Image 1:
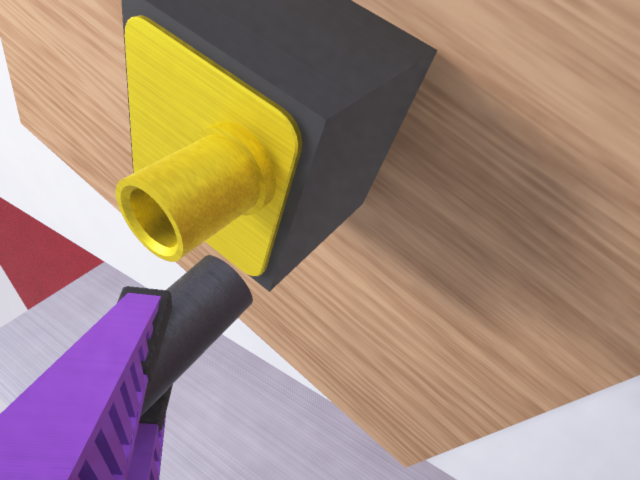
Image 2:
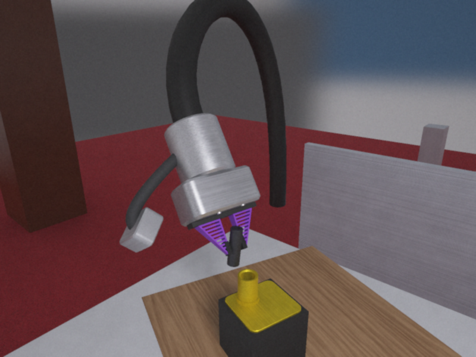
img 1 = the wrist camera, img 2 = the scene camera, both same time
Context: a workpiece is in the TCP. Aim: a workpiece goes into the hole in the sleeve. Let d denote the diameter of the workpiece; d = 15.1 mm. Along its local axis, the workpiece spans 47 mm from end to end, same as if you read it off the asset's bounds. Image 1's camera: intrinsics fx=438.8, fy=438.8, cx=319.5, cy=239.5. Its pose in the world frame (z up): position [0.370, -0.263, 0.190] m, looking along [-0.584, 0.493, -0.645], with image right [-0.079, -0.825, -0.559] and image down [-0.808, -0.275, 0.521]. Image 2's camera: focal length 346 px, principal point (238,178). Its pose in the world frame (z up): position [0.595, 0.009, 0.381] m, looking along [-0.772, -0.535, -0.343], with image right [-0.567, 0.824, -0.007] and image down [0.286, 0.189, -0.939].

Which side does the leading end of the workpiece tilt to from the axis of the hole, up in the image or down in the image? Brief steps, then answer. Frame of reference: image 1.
Leading end at (227,281)
10 mm back along its center line: (194,311)
If it were straight, that would be at (194,308)
The difference has a component of 2.9 px down in the image
At about 4.68 px/mm, that's 2.9 / 4.68 = 0.6 mm
Its rear end leans asin(0.6 / 10) = 3° that way, so its leading end points up in the image
=> Up
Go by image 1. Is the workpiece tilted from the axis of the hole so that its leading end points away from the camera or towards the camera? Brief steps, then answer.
If it were straight, the workpiece would be seen about 62° from end-on
It's seen about 69° from end-on
Its rear end leans 69 - 62 = 7° away from the camera, so its leading end points towards the camera
=> Towards
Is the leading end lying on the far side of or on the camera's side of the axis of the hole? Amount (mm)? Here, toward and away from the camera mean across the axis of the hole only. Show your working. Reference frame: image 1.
Image 1: leading end at (227,281), hole at (148,222)
Image 2: leading end at (233,263), hole at (247,274)
Let g be the gap along the axis, d the offset away from image 1's camera, and s the offset downward in image 1
s ≈ 21.9 mm
In image 1 it looks -6.5 mm out along the axis: 0.91 g + 0.41 d - 0.04 s = -6.5
In image 2 it looks -17.7 mm across the axis (right is positive): 1.0 d - 0.09 s = -17.7
Solving: g = 0.9 mm, d = -15.7 mm
=> Camera's side, 15.7 mm
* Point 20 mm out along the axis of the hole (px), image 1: (74,267)
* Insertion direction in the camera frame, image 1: [0.56, -0.52, 0.64]
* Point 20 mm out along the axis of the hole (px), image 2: (247,260)
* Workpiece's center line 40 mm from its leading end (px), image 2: (236,233)
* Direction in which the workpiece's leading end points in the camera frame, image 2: [-0.10, 0.96, 0.28]
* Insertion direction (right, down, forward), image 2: [0.01, 0.94, 0.34]
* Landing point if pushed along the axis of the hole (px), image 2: (233,264)
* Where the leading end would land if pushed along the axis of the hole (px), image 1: (230,278)
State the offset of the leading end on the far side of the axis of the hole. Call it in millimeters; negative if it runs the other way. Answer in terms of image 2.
20.8
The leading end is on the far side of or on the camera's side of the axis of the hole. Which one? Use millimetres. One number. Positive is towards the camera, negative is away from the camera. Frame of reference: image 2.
-20.8
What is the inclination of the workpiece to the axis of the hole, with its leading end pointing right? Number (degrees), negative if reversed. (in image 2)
-6
